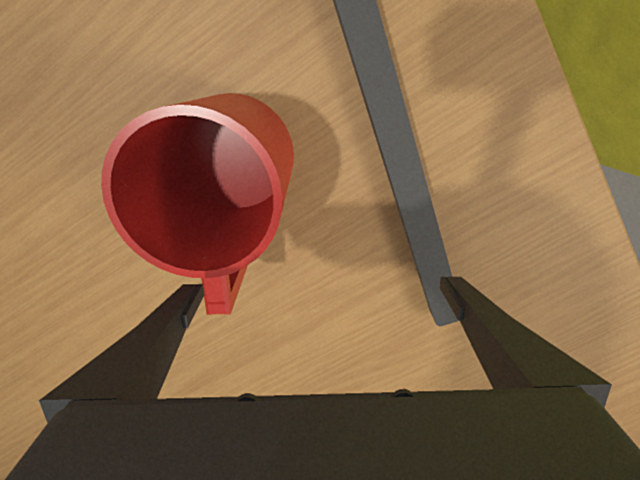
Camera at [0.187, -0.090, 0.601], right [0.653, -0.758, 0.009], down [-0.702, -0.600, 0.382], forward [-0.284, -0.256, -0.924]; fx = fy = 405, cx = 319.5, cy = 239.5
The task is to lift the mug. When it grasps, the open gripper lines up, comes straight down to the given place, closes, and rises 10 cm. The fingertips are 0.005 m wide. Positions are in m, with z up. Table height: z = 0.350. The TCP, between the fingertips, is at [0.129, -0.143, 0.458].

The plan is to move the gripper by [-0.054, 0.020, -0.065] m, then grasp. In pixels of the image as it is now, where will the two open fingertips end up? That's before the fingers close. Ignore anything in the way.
[149, 275] and [313, 270]

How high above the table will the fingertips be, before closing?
0.043 m

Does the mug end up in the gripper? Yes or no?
Yes
